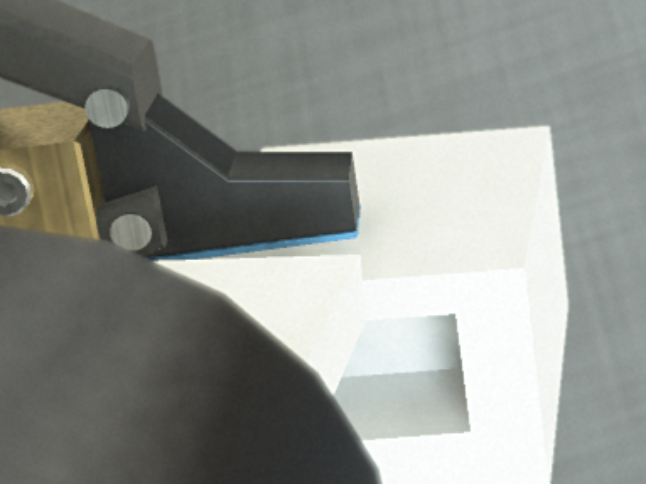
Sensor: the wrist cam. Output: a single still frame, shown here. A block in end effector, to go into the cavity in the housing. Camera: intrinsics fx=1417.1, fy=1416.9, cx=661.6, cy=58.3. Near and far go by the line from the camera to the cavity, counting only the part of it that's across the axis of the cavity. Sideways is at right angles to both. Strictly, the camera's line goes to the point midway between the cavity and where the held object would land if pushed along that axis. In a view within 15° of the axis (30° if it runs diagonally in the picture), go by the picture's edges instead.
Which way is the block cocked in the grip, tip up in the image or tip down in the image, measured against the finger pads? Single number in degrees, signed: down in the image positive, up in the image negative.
2.2
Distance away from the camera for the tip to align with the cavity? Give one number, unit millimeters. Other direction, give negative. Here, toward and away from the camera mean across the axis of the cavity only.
12.3
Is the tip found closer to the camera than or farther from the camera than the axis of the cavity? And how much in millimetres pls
closer, 12.3 mm
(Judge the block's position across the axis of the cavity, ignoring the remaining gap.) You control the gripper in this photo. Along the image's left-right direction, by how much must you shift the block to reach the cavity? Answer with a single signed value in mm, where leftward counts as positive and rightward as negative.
-11.8 mm
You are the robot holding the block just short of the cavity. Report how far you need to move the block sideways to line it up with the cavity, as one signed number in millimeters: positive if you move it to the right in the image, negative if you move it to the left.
+11.8 mm
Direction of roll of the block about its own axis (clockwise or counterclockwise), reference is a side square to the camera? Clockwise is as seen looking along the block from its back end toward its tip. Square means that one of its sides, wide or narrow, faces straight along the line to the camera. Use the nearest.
counterclockwise
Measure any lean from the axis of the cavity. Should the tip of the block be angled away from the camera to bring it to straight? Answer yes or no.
no
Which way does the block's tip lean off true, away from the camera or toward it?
Away
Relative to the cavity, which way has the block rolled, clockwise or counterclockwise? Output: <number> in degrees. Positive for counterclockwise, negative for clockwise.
-2.8
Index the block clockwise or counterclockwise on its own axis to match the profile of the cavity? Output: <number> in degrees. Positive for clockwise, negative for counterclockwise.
-2.8
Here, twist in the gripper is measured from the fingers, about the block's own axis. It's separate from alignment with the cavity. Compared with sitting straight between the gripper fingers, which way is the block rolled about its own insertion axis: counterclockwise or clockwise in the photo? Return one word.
counterclockwise
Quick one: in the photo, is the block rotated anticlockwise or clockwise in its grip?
It's rotated anticlockwise in its grip.
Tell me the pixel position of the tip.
[259, 290]
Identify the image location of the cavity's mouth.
[334, 383]
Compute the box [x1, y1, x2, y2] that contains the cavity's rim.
[194, 313, 471, 451]
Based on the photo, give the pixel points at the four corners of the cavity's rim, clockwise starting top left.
[194, 333], [456, 313], [471, 432], [216, 451]
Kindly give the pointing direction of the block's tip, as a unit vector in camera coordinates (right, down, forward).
[-0.02, -0.25, 0.97]
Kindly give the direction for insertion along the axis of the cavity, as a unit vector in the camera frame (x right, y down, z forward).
[-0.02, -0.28, 0.96]
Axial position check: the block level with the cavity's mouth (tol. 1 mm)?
no
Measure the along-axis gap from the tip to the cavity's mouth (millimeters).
9.4 mm
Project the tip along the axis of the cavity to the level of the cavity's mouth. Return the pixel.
[280, 253]
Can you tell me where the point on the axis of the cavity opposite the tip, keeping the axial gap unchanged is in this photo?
[317, 427]
